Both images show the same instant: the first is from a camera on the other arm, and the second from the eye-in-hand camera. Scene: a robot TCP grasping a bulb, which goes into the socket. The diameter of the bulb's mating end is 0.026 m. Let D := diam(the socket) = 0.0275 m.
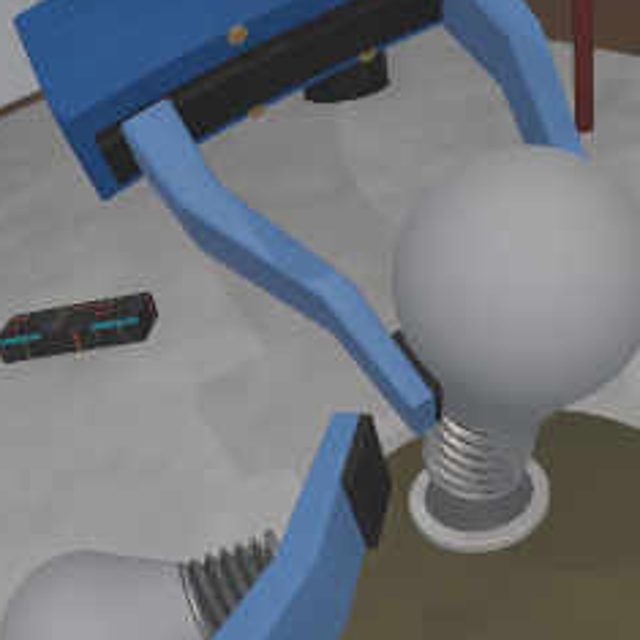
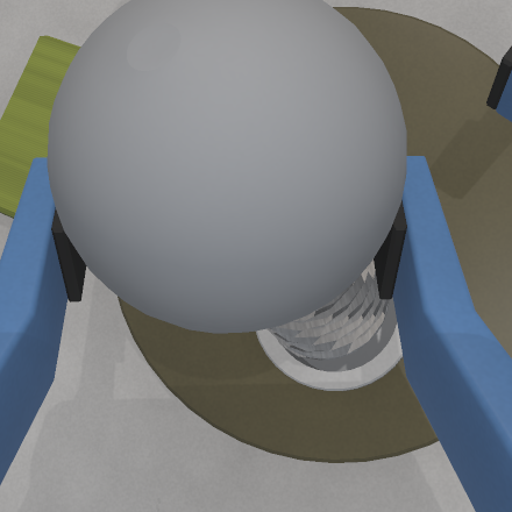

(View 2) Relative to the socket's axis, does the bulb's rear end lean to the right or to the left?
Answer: Left
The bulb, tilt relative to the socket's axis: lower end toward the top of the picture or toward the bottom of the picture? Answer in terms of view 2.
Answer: Down
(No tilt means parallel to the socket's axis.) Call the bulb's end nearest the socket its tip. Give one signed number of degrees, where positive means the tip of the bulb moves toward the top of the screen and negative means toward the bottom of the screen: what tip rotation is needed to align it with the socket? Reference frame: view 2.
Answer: 16
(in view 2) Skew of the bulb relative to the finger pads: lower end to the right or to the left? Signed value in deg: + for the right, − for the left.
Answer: 20
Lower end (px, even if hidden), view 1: (473, 460)
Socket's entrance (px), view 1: (478, 491)
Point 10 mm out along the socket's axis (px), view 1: (473, 462)
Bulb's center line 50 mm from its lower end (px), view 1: (517, 305)
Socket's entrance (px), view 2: (333, 306)
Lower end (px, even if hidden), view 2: (328, 301)
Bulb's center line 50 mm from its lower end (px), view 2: (244, 178)
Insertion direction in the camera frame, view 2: [0.19, 0.23, 0.96]
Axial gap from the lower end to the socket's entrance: 10.4 mm
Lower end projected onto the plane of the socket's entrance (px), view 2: (333, 306)
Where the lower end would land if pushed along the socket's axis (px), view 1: (478, 491)
